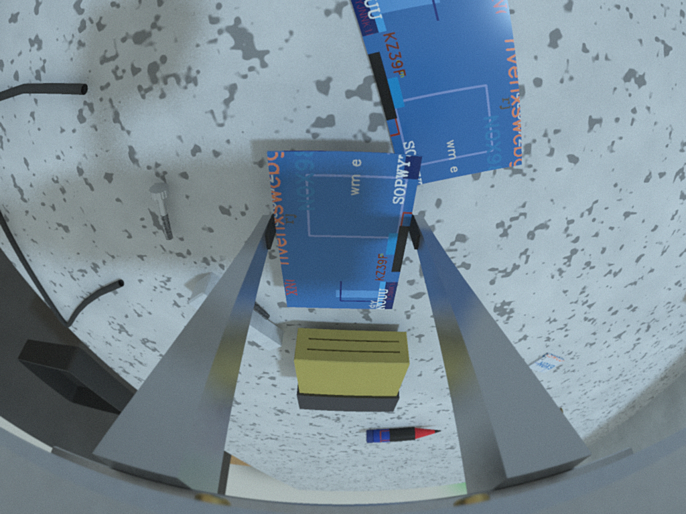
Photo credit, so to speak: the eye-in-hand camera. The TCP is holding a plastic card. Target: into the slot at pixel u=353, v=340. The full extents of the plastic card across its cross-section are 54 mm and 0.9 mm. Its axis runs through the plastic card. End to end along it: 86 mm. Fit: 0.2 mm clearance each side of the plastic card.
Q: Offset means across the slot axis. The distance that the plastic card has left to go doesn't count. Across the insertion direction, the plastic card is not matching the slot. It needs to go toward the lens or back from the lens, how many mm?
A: Back from the lens, 2.4 mm.

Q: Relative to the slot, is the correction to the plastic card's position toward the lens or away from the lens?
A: Away from the lens

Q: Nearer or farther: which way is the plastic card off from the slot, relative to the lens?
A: Nearer

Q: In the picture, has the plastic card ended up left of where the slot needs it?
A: Yes

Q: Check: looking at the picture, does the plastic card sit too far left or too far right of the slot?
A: Too far left
